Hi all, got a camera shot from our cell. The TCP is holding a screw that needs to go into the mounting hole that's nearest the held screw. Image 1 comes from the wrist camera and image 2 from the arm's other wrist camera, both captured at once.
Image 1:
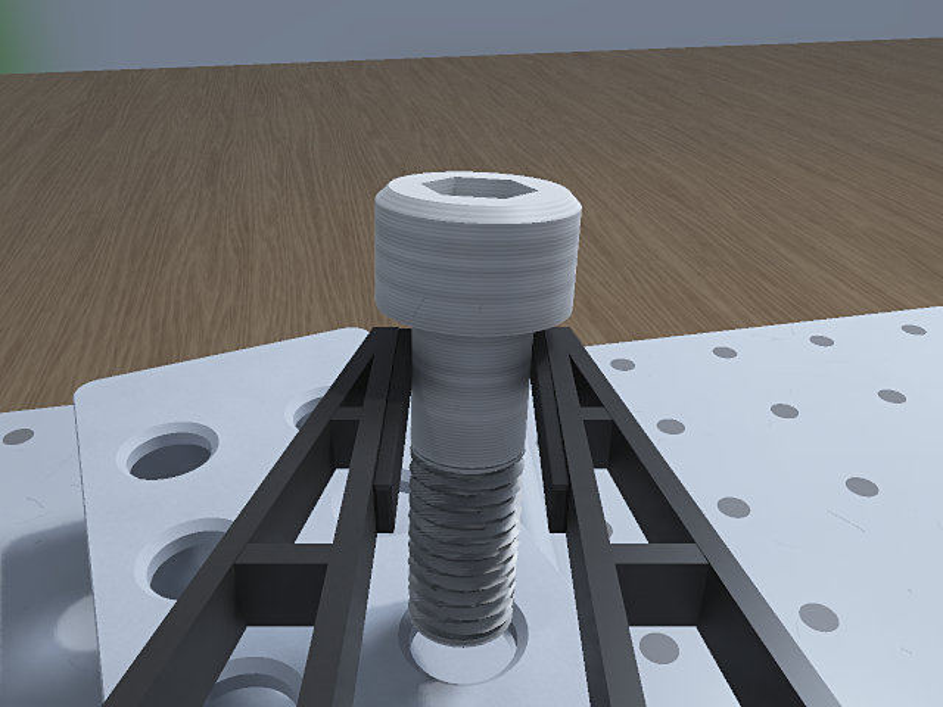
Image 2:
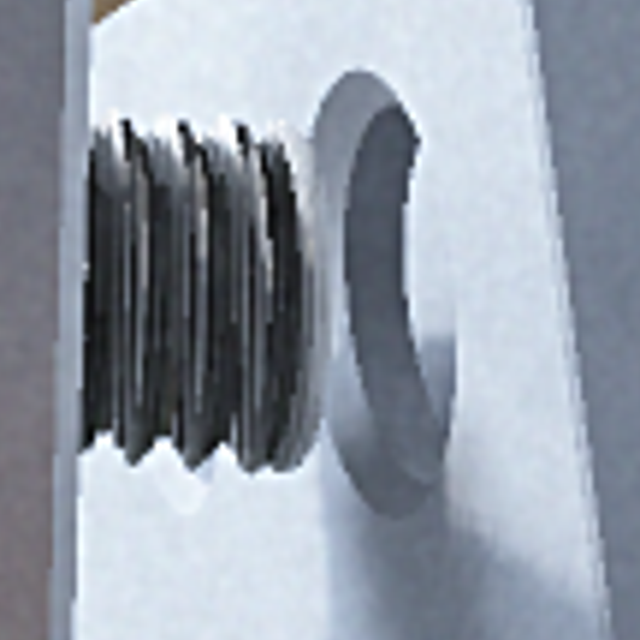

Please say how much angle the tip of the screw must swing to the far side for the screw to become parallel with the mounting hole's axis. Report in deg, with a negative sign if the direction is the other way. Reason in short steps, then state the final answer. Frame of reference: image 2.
If it were straight, the screw would be seen about 72° from end-on
It's seen about 78° from end-on
Its back end leans 78 - 72 = 6° to the far side, so its tip points to the near side
=> +6

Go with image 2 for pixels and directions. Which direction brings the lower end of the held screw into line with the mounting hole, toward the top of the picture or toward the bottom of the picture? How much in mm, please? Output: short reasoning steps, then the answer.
Tip at (296,296), mounting hole at (371,291)
Gap along the axis ≈ 3.9 mm
Pushed straight in, it lands at (366,295)
Its miss has a component of 4.1 px toward the bottom of the picture
Scale that way ≈ 18.45 px/mm
Offset = 4.1 / 18.45 = 0.2 mm
=> up, 0.2 mm

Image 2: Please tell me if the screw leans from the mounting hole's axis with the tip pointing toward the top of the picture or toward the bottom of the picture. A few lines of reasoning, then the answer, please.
Tip at (296,296)
10 mm back along its center line: (113,284)
If it were straight, that would be at (118,300)
The difference has a component of 15.7 px toward the top of the picture
At about 18.29 px/mm, that's 15.7 / 18.29 = 0.9 mm
Its back end leans asin(0.9 / 10) = 5° that way, so its tip points toward the bottom of the picture
=> down

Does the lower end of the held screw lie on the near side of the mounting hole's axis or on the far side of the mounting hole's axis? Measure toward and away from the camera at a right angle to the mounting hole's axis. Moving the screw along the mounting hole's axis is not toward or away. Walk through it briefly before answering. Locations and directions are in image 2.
Image 2: tip at (296,296), mounting hole at (371,291)
Image 1: tip at (460,613), mounting hole at (463,630)
Let g be the gap along the axis, d the offset away from image 2's camera, and s the offset downward in image 2
s ≈ 0.2 mm
In image 2 it looks 4.0 mm out along the axis: 0.94 g + 0.33 d = 4.0
In image 1 it looks 3.1 mm out along the axis: 0.67 g + 0.7 d - 0.27 s = 3.1
Solving: g = 4.0 mm, d = 0.7 mm
=> far side
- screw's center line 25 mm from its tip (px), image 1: (465,497)
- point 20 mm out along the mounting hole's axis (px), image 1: (462,550)
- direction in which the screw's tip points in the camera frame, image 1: [-0.04, 0.93, 0.37]
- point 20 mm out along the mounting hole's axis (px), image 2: (12,298)
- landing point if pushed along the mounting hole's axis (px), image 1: (460,627)
